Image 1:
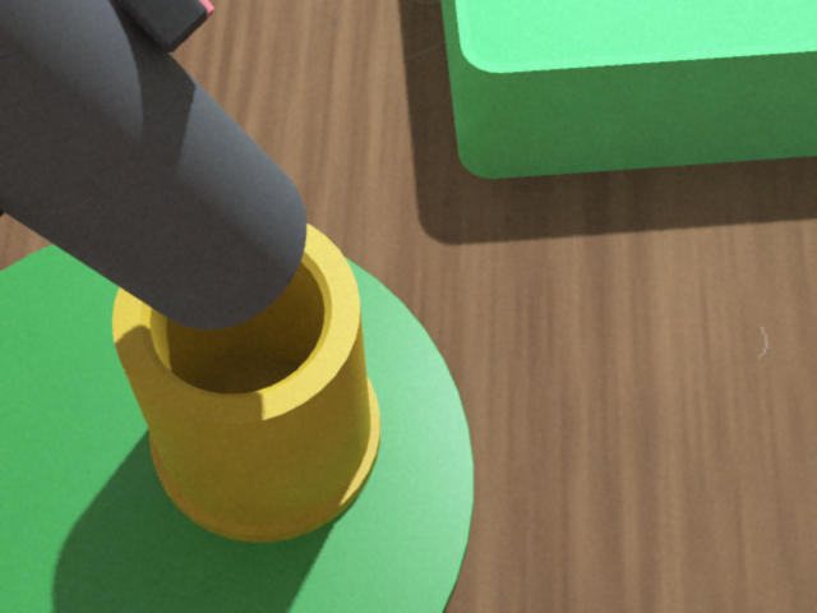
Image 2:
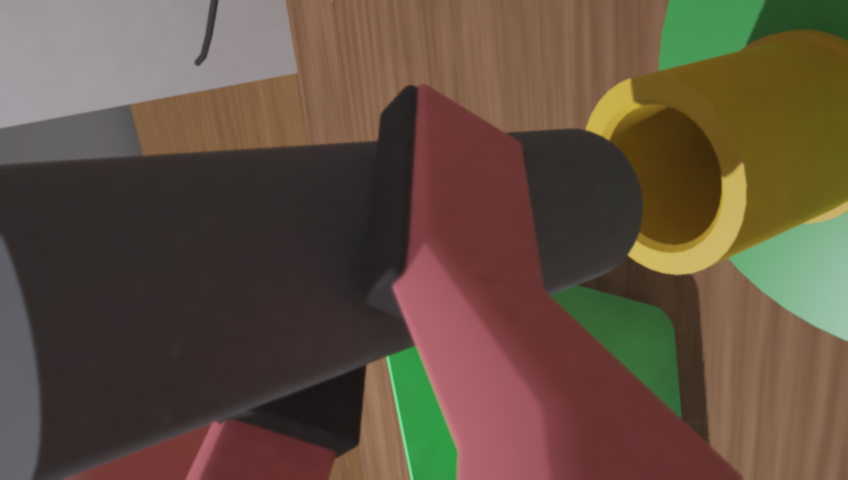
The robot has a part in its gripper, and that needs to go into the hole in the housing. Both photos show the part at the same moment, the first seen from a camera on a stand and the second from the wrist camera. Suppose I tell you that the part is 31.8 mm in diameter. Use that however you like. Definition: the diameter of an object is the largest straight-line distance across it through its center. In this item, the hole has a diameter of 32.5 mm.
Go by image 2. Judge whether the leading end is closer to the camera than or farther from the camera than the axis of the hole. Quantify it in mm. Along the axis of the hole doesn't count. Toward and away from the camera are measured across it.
0 mm

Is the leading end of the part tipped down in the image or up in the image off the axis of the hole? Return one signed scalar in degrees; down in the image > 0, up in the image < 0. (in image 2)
4

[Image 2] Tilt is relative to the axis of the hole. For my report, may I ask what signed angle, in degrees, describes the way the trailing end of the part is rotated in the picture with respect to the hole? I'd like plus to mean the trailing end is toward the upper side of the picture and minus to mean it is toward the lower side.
+4°

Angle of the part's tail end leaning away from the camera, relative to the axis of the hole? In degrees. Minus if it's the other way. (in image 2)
-19

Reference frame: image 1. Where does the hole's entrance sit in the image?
(236, 311)

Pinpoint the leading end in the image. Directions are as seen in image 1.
(219, 239)

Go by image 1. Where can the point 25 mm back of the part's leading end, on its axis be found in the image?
(152, 184)

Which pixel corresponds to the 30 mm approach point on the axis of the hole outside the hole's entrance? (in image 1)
(214, 223)

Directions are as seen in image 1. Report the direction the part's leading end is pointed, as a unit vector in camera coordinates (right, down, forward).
[0.29, 0.30, 0.91]

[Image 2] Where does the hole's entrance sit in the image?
(654, 177)

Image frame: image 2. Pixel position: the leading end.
(571, 205)

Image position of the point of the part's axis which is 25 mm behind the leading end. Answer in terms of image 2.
(501, 220)

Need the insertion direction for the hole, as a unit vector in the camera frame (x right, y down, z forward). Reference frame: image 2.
[0.83, -0.28, 0.48]

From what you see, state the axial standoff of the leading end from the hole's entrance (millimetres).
25

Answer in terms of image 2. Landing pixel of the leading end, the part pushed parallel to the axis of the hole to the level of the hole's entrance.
(654, 176)

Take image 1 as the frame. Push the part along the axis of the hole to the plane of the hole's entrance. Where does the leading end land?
(237, 313)

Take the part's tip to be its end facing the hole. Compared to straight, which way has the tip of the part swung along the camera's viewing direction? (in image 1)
Away from the camera
